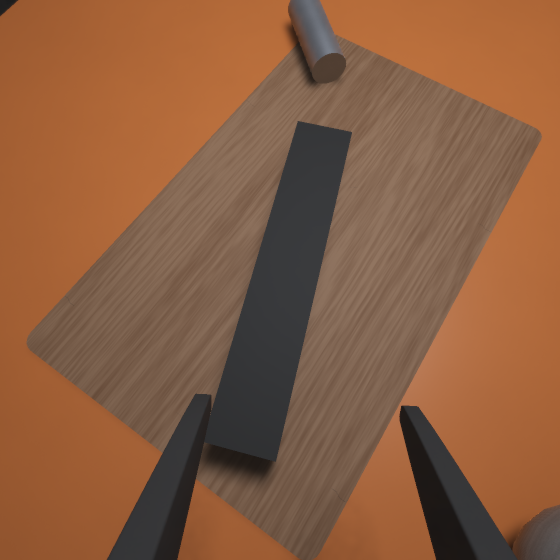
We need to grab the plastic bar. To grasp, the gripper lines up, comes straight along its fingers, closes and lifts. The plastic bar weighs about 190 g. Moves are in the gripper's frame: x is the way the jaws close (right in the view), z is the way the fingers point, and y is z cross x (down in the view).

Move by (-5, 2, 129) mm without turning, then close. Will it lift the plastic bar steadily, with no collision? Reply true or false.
true

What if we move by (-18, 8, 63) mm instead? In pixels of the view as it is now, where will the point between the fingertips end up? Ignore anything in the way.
(264, 329)

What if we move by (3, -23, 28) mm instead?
(316, 307)

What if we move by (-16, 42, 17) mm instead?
(257, 458)

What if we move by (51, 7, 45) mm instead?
(415, 356)

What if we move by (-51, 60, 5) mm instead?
(170, 508)

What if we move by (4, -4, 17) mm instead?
(315, 366)

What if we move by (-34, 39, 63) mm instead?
(231, 380)

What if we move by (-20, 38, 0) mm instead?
(244, 484)
